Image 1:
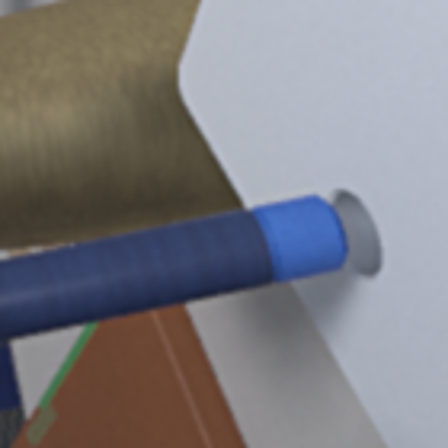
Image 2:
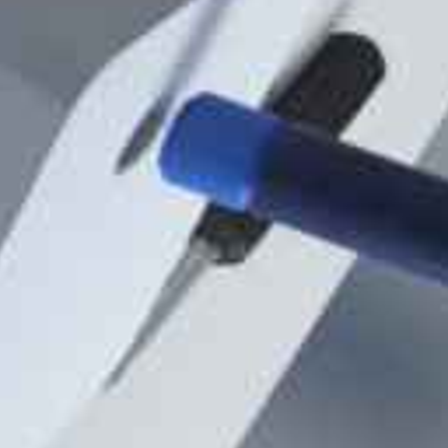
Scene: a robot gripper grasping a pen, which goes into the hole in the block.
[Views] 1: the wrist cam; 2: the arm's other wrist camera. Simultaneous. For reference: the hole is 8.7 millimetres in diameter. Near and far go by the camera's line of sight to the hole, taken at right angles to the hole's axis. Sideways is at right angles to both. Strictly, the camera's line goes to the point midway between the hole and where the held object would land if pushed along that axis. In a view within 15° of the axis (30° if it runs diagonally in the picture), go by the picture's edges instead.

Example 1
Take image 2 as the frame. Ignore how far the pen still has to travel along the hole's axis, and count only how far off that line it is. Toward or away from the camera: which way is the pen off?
Away from the camera

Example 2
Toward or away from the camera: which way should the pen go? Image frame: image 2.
Toward the camera

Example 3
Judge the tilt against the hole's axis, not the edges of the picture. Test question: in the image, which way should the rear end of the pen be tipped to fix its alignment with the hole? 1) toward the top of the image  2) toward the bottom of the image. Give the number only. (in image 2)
2

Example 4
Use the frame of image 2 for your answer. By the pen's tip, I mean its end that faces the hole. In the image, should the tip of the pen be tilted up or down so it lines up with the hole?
up

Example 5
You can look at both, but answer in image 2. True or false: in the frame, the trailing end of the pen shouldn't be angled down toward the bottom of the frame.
False
